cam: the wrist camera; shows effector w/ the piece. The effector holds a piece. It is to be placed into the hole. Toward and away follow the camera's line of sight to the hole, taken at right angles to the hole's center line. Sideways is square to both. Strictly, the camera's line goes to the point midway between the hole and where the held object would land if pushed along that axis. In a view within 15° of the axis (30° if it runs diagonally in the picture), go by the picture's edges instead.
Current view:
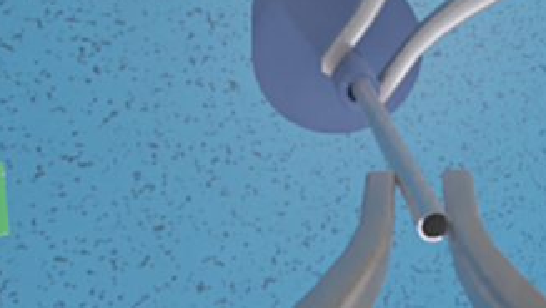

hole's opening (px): [359, 91]
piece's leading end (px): [361, 87]
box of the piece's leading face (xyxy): [351, 77, 370, 96]
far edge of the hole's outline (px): [364, 102]
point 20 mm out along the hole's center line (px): [373, 118]
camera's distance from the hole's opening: 16.9 cm
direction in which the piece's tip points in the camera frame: [-0.24, -0.27, 0.93]
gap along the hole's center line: 0.2 mm
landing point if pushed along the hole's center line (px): [360, 86]
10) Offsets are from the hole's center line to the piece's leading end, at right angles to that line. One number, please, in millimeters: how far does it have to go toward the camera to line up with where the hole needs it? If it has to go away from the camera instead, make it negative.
-1.0 mm
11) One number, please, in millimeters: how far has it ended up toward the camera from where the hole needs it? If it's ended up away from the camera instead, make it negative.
+1.0 mm
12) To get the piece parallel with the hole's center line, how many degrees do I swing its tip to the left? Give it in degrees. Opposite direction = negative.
0
